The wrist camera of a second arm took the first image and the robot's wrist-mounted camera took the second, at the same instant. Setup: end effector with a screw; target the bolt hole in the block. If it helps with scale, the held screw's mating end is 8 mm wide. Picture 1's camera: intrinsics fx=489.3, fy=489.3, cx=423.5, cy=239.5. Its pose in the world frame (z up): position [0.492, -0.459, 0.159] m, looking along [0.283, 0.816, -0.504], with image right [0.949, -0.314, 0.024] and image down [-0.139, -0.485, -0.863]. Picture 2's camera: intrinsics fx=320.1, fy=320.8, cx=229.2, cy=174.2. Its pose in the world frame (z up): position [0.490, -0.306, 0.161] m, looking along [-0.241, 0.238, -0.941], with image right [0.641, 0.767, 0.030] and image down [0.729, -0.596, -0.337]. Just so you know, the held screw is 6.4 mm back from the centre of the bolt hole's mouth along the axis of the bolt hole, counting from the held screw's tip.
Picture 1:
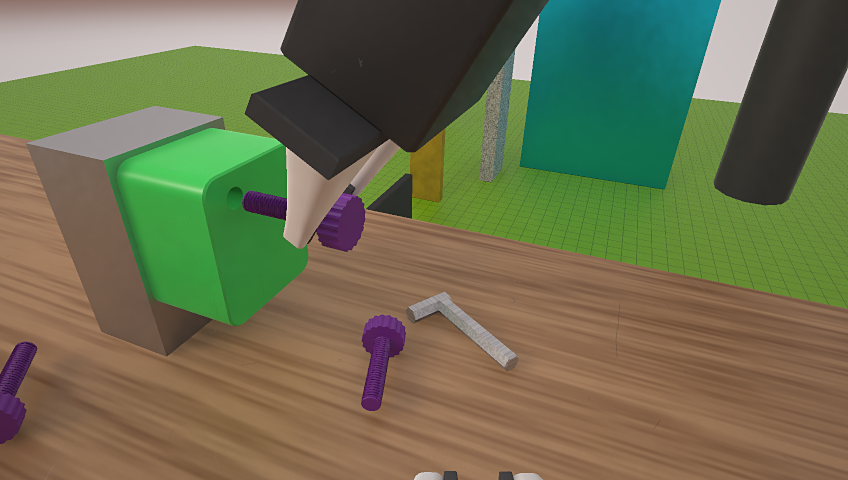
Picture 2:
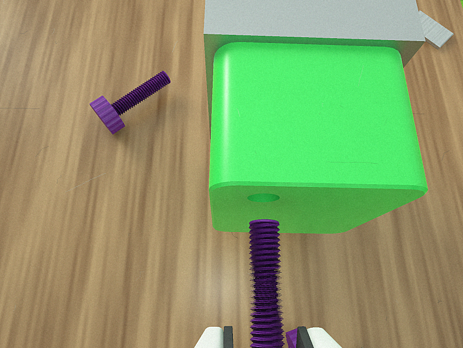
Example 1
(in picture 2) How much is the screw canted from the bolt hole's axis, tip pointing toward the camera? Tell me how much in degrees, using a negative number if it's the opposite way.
0
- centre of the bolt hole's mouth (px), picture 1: [235, 198]
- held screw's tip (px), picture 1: [249, 200]
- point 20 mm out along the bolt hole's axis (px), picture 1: [280, 208]
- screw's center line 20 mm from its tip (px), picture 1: [295, 211]
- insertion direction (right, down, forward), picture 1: [-0.92, -0.21, 0.32]
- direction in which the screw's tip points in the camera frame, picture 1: [-0.93, -0.21, 0.31]
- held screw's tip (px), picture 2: [264, 222]
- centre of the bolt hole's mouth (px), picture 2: [263, 198]
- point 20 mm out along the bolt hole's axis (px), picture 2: [265, 278]
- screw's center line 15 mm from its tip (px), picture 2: [265, 284]
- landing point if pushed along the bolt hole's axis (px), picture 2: [263, 197]
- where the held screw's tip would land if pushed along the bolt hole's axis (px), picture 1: [234, 197]
